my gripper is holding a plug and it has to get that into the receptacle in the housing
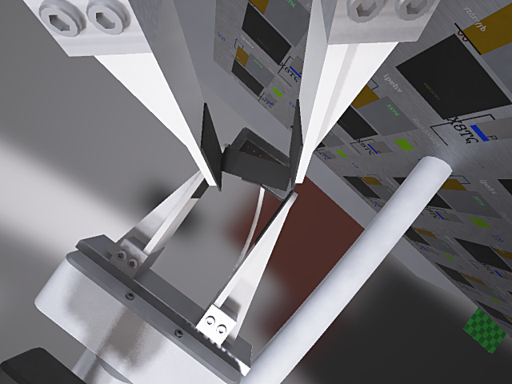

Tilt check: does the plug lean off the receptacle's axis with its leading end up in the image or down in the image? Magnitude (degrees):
0 degrees

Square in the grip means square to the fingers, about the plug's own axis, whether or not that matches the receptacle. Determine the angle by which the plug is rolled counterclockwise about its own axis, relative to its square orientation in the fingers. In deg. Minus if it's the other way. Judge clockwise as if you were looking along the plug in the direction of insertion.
-19

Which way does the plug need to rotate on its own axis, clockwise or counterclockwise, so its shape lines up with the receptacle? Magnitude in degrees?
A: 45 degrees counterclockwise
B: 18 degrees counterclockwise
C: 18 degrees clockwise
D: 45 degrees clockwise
C

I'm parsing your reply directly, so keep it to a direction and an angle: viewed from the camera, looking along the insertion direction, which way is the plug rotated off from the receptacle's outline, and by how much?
counterclockwise 18°

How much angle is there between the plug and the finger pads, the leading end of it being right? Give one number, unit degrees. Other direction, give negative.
0

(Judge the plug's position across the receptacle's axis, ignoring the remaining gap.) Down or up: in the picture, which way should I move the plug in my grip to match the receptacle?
up

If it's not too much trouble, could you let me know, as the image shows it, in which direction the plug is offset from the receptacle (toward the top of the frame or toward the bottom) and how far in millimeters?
Toward the bottom of the frame, 5.6 mm

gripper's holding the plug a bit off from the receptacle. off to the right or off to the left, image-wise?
to the left

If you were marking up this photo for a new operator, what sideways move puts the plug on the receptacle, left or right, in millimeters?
Right, 3.7 mm

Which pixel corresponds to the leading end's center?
[256, 171]

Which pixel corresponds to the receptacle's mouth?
[264, 162]

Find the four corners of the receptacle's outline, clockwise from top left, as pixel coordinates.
[246, 136], [294, 171], [282, 188], [233, 153]

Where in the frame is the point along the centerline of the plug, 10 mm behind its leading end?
[256, 169]

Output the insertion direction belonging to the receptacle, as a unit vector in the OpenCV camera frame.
[0.05, 0.01, 1.00]

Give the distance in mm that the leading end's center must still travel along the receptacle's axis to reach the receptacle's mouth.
Unclear when looking along the axis: probably 0 to 13 mm. A look from the side would help.

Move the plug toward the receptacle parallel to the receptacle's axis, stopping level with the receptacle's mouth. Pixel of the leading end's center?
[257, 172]

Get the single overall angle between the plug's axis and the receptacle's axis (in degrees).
0
